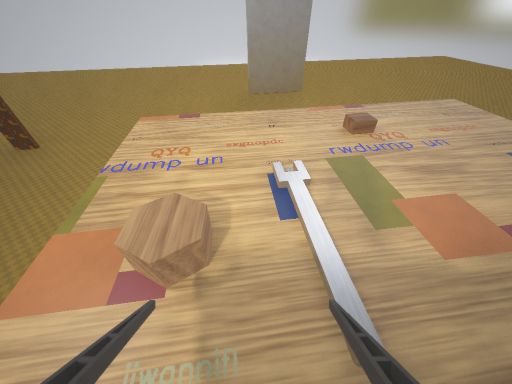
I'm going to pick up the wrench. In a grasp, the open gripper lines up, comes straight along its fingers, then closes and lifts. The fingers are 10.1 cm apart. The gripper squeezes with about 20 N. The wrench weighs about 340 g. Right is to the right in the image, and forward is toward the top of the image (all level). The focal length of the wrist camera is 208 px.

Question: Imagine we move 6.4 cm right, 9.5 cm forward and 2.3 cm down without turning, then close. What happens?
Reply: It's held firmly, and lifts cleanly.
